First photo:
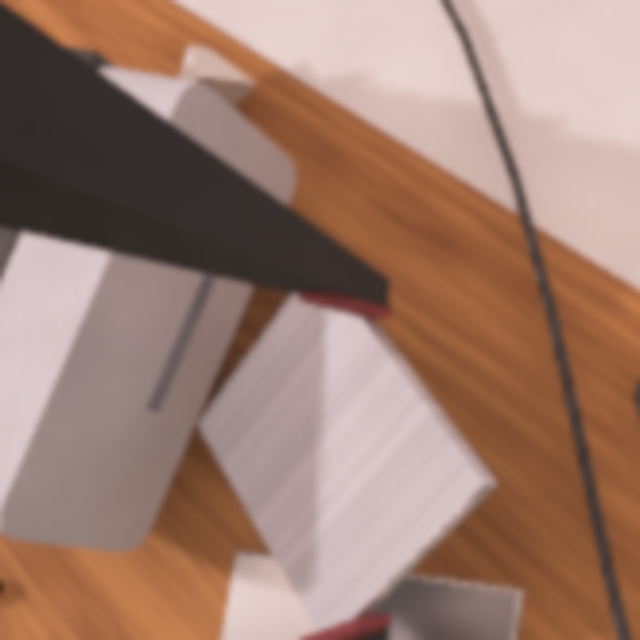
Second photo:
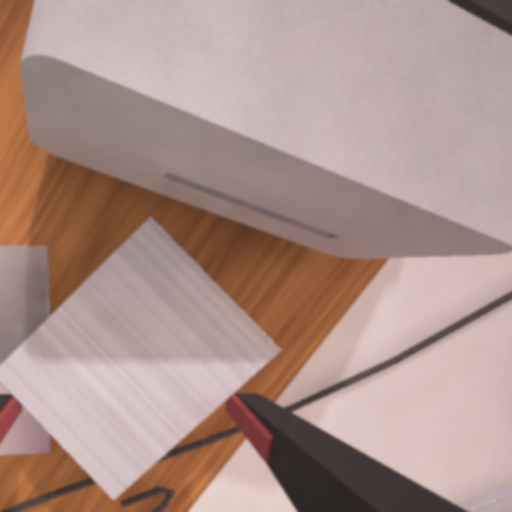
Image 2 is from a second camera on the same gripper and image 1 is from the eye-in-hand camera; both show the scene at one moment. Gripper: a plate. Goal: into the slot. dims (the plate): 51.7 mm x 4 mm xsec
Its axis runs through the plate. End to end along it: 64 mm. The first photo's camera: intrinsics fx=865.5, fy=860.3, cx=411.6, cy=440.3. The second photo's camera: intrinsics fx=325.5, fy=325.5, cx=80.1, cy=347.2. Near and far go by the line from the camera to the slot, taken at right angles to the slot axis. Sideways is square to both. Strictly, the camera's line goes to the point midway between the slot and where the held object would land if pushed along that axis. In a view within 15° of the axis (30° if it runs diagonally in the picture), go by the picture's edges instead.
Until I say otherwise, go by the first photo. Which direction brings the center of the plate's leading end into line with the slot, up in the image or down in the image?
up
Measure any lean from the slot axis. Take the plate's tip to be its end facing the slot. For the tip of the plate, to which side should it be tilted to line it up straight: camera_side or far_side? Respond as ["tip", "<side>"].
["tip", "camera_side"]
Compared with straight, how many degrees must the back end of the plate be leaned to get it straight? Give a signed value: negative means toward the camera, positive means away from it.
+3.0°
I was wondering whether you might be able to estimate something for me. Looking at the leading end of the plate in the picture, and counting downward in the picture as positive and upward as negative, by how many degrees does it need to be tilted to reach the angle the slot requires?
+29.2°
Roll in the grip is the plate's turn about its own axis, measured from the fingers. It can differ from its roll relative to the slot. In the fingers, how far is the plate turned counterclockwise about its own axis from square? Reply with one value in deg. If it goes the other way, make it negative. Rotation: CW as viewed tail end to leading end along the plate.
-3.3
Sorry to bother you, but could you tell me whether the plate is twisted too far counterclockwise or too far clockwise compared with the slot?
Counterclockwise
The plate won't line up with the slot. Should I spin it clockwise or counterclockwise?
Spin it 14.5° clockwise.
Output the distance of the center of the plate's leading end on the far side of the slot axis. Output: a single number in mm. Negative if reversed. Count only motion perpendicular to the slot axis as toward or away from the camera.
+0.8
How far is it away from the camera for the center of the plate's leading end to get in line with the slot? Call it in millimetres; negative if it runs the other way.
-0.8
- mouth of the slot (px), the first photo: (195, 311)
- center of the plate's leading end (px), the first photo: (260, 346)
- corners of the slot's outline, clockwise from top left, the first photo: (232, 208), (243, 216), (158, 413), (146, 409)
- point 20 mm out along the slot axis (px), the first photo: (256, 333)
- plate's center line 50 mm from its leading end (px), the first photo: (371, 515)
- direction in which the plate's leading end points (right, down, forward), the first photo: [-0.52, -0.74, 0.43]
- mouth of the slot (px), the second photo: (253, 207)
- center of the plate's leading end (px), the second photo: (213, 283)
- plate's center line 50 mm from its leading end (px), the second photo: (86, 403)
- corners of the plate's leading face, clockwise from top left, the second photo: (150, 216), (281, 350), (274, 349), (148, 221)
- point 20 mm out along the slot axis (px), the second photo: (225, 280)
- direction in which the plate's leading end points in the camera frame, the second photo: [0.72, -0.69, -0.09]
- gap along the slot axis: 21.7 mm
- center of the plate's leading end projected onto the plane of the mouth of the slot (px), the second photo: (242, 205)
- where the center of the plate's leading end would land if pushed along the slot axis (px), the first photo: (194, 322)
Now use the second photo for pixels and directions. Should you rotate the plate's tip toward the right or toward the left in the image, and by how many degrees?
Toward the left, 25.6°
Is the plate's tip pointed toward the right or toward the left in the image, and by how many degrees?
Toward the right, 25.6°
